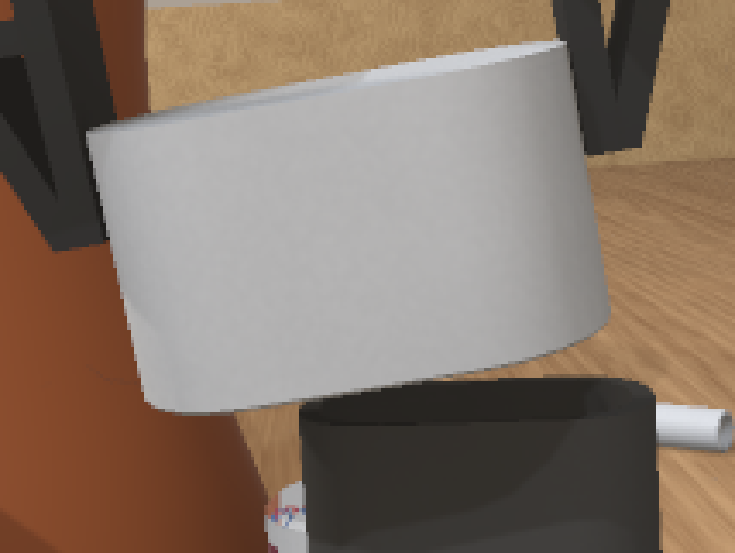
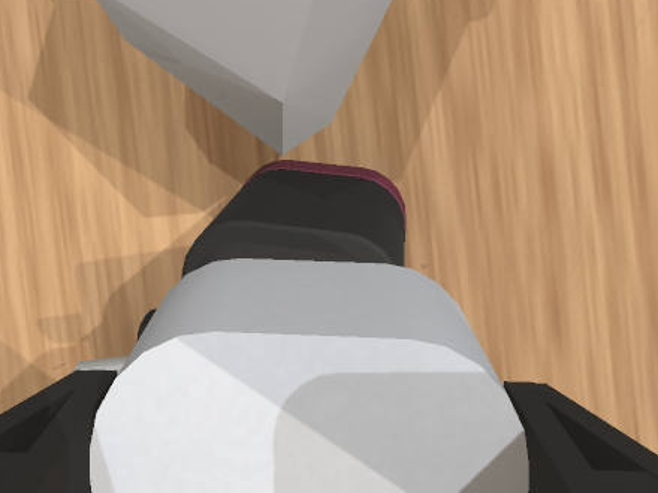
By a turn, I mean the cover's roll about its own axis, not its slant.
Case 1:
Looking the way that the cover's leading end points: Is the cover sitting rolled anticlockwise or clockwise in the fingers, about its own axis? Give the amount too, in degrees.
1 degree clockwise
